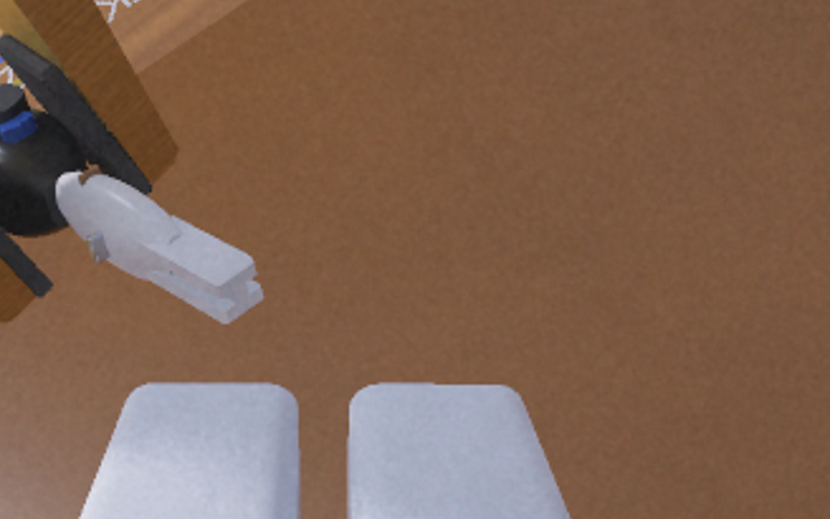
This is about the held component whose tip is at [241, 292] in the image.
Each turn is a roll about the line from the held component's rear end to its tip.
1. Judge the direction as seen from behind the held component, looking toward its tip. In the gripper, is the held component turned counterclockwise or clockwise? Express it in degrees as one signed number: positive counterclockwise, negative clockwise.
18
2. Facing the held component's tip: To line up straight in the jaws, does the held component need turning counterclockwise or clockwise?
Counterclockwise
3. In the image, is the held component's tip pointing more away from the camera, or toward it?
Toward
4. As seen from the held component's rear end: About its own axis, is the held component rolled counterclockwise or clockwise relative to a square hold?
Counterclockwise
